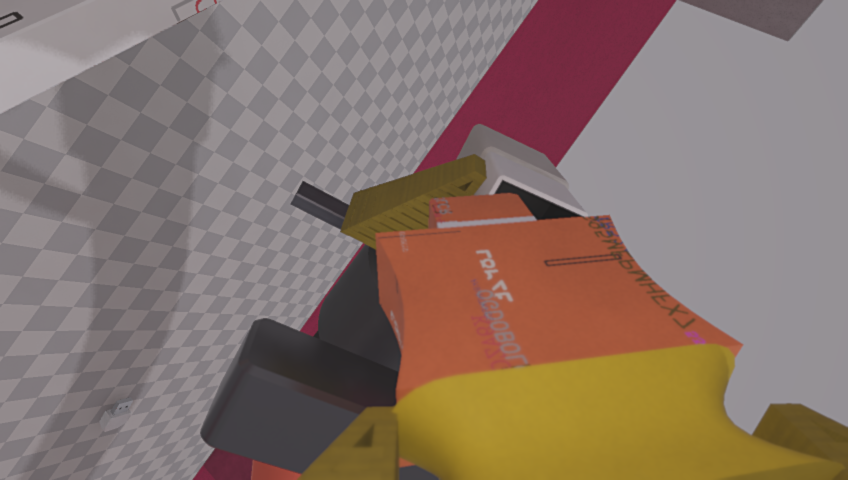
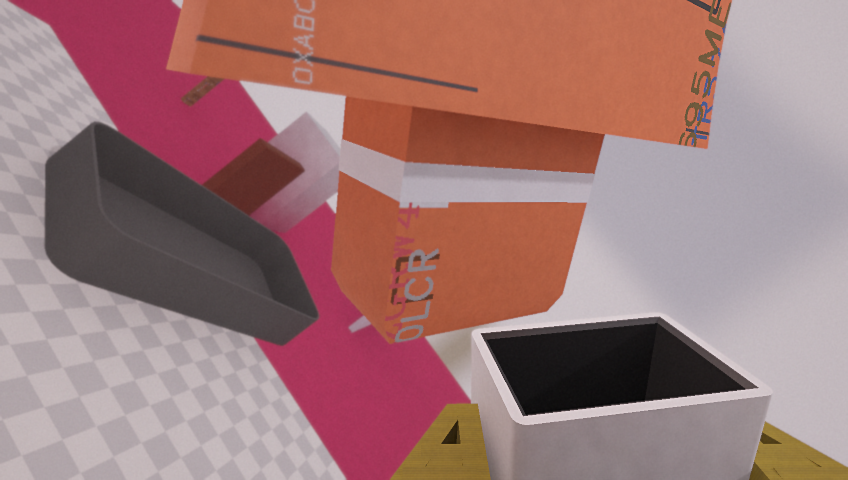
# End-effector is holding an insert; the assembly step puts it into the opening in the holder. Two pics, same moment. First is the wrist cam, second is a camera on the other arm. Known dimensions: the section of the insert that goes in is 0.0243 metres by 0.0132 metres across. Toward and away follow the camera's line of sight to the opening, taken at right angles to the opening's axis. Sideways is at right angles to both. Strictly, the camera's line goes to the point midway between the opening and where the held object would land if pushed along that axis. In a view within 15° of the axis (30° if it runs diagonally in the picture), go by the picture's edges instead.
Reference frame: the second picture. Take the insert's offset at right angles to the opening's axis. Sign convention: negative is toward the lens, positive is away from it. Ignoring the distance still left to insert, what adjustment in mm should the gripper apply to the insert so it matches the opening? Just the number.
9
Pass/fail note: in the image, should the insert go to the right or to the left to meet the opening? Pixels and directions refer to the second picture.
To the right
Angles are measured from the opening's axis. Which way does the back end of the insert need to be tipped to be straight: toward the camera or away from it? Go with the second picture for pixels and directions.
The back end needs to be tipped toward the camera.
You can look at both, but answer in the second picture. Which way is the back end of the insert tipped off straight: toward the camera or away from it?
The back end is tipped away from the camera.
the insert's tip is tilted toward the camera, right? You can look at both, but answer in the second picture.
yes
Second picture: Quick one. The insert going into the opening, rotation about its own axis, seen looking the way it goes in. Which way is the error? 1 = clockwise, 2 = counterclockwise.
2
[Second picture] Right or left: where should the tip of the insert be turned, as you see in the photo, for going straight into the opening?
right
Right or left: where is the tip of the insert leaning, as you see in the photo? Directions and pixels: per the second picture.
left
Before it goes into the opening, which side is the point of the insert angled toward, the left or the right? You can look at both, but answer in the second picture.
It's angled toward the left.
